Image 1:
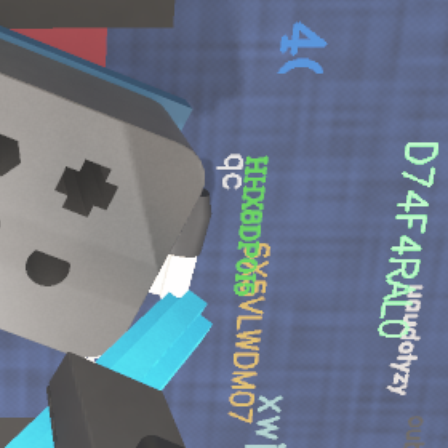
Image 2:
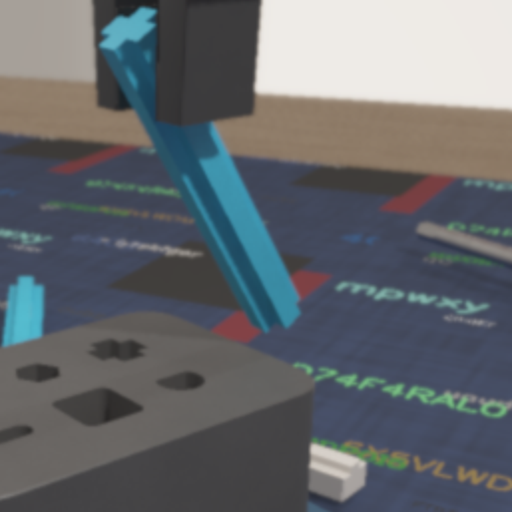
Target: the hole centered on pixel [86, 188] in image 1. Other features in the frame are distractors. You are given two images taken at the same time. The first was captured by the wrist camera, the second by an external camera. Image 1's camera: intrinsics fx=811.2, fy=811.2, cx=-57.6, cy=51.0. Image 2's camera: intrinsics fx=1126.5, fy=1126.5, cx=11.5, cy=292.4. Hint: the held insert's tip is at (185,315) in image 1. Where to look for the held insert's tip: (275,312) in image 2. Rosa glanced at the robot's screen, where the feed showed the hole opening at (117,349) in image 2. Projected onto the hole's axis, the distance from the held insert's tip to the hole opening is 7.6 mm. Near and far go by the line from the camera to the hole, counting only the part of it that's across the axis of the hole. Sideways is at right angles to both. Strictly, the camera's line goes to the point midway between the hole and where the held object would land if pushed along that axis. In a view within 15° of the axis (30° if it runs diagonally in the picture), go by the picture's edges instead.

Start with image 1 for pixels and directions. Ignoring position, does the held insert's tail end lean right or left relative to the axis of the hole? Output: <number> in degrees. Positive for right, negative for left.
-25

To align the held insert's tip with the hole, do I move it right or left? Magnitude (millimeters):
left, 11.6 mm

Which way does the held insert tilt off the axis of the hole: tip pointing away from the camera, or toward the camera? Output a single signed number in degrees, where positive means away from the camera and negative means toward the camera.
23

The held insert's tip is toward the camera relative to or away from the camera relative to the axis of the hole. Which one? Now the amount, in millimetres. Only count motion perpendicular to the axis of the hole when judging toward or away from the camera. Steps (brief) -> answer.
Image 1: tip at (185,315), hole at (86,188)
Image 2: tip at (275,312), hole at (117,349)
Let g be the gap along the axis, d the offset away from image 1's camera, and s the offset to the right in image 1
s ≈ 11.6 mm
In image 1 it looks 36.9 mm out along the axis: 0.44 g + 0.89 d - 0.06 s = 36.9
In image 2 it looks 9.2 mm out along the axis: 0.93 g - 0.05 d + 0.37 s = 9.2
Solving: g = 7.4 mm, d = 38.6 mm
Final answer: away, 38.6 mm

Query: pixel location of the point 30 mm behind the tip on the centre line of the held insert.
(144,359)

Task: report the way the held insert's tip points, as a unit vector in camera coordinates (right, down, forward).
[0.55, -0.05, 0.83]

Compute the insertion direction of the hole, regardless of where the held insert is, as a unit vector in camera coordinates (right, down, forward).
[0.03, -0.27, 0.96]

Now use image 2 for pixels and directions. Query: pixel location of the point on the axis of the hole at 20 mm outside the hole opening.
(116,274)

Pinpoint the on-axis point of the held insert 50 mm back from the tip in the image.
(199,166)

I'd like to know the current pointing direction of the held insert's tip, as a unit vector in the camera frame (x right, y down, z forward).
[0.48, 0.67, 0.57]

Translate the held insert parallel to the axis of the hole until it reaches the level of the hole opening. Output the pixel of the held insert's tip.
(274,340)

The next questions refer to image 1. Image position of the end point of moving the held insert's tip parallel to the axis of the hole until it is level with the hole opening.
(178,298)
